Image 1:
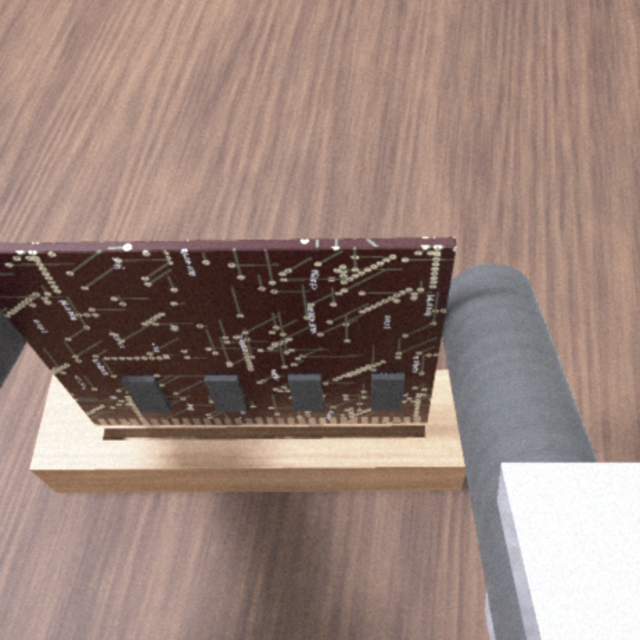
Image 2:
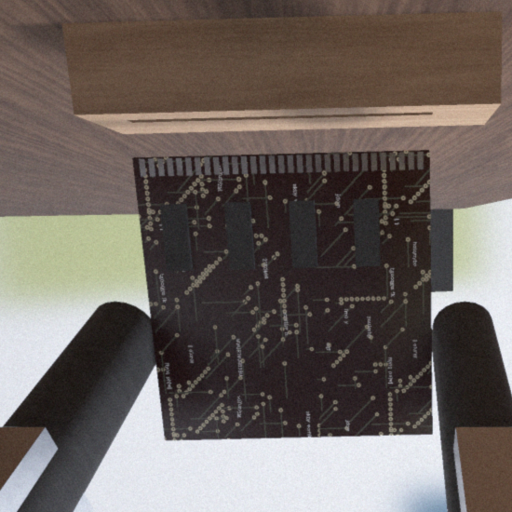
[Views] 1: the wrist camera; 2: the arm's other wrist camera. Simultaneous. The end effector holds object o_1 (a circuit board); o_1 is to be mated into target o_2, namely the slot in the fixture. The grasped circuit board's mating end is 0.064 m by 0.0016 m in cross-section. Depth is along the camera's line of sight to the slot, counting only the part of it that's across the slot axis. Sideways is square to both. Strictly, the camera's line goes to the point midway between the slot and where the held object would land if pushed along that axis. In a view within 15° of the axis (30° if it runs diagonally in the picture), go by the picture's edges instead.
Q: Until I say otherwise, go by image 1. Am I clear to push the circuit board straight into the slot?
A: Yes. It's lined up and straight, so push it straight in.

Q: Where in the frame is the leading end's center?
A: (261, 420)

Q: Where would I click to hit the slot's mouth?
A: (263, 432)

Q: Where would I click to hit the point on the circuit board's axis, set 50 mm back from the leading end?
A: (222, 299)

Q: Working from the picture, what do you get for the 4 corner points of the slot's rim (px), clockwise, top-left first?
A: (105, 428), (423, 425), (424, 437), (103, 440)

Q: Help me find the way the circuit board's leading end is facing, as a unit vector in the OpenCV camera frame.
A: [0.02, 0.62, 0.78]

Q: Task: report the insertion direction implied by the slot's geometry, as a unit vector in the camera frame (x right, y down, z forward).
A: [0.02, 0.62, 0.78]

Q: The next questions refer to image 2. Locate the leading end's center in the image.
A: (281, 154)

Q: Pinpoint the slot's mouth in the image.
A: (280, 117)

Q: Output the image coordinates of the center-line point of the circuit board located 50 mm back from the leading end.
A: (295, 377)

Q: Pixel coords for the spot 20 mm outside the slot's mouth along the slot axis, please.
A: (286, 213)

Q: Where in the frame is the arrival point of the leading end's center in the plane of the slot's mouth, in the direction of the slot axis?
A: (279, 117)

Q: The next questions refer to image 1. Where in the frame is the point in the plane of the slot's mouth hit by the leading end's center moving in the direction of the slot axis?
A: (265, 433)
